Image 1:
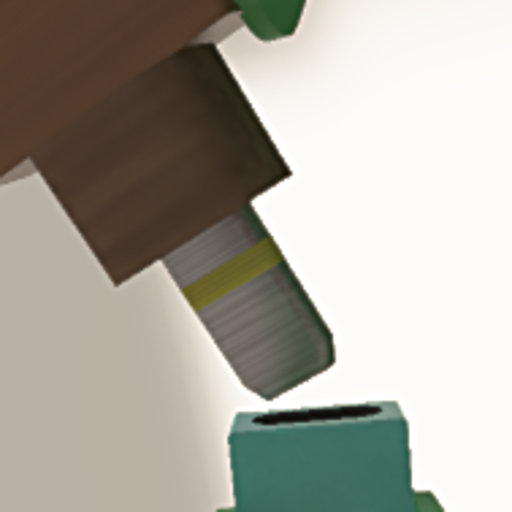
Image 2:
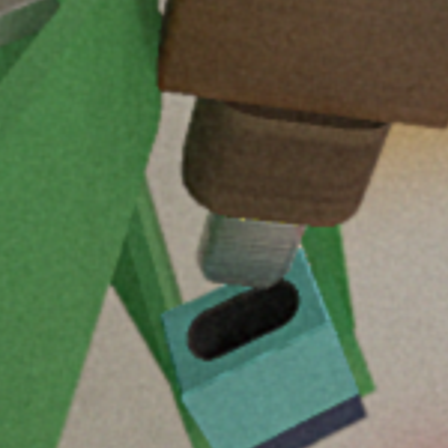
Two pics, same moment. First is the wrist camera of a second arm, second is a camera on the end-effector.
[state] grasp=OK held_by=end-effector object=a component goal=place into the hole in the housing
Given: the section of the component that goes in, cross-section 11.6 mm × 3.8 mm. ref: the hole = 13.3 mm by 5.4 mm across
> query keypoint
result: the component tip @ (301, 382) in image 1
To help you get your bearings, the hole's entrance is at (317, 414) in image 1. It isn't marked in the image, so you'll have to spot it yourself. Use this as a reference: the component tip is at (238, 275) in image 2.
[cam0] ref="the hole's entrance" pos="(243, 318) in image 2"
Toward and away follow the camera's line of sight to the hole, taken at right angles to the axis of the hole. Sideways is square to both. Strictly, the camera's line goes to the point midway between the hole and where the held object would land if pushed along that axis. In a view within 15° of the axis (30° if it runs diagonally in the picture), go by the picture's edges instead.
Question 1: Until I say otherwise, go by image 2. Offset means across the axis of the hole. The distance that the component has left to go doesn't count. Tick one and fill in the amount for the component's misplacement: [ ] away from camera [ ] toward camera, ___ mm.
Away from camera, 2.8 mm

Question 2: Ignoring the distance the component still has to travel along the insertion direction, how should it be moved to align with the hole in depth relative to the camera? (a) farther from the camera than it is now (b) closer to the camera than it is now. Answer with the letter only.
b

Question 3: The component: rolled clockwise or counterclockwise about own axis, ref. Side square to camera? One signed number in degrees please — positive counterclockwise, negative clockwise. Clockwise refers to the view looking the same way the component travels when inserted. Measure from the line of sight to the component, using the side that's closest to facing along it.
15

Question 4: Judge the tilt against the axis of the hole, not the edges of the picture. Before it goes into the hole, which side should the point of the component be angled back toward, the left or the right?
It should be angled back toward the right.

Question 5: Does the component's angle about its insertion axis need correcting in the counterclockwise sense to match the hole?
Yes.

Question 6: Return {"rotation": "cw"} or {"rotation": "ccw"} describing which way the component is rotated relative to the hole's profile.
{"rotation": "cw"}

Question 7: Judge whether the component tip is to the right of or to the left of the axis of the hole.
right

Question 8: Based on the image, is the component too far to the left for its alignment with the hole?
No
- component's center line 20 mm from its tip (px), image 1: (196, 217)
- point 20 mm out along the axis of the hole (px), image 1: (301, 229)
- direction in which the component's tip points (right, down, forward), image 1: [0.52, 0.83, 0.21]
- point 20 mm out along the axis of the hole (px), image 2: (200, 233)
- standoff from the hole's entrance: 4.3 mm
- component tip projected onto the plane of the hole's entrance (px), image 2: (246, 292)
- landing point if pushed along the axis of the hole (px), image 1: (305, 421)
